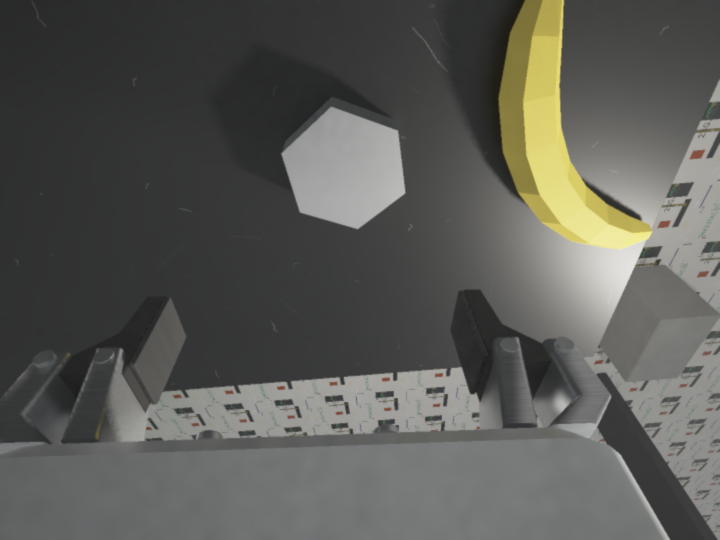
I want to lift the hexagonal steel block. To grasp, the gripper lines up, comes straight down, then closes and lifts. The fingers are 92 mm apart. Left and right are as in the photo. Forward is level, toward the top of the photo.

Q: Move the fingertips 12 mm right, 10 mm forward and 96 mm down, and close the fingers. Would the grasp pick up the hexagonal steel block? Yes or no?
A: Yes
